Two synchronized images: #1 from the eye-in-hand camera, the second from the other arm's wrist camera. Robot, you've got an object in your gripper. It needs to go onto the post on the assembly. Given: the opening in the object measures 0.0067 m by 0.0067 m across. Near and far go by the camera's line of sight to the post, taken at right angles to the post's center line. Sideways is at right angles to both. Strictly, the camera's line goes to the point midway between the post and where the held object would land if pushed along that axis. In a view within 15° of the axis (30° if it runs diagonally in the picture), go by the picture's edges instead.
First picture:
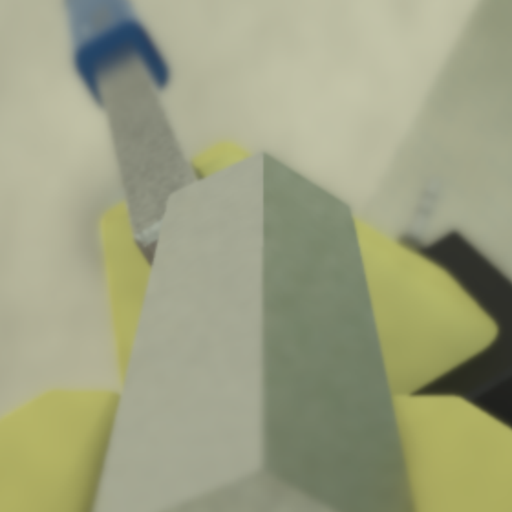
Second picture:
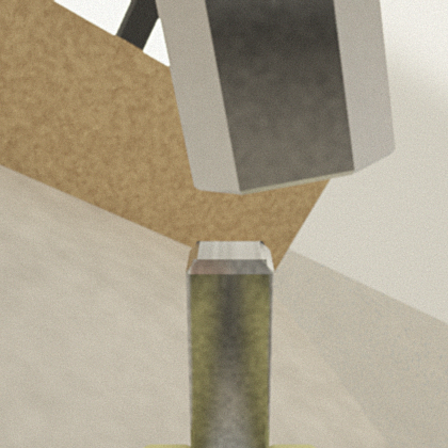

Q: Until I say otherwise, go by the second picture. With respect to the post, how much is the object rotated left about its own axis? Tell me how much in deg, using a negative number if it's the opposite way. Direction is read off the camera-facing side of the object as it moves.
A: 33
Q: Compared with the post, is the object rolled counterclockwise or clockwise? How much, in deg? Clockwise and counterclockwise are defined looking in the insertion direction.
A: 33 deg clockwise
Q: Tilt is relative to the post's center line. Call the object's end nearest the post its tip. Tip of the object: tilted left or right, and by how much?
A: Right by 11°
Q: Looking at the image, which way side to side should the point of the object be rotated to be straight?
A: Left
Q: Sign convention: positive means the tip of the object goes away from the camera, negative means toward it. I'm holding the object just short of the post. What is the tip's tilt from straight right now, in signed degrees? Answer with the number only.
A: -2
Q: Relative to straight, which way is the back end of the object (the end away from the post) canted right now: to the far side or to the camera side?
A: Far side
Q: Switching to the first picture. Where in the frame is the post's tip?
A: (190, 252)
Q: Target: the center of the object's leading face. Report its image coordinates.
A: (256, 246)
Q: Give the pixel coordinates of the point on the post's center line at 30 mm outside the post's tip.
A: (267, 458)
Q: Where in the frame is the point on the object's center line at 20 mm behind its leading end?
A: (254, 392)
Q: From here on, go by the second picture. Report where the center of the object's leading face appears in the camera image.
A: (293, 172)
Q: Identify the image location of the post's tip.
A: (229, 249)
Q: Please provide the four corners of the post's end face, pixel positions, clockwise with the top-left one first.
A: (196, 240), (263, 240), (266, 260), (192, 260)
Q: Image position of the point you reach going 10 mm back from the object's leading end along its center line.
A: (270, 21)
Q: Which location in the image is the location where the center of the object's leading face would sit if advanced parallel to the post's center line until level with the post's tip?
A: (290, 249)
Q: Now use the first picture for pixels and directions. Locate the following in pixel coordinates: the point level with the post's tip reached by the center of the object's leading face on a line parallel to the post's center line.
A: (242, 221)
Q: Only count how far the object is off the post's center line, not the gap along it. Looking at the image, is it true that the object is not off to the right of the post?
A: No
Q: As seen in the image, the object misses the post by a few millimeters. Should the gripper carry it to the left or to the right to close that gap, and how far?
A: To the left, 5 mm
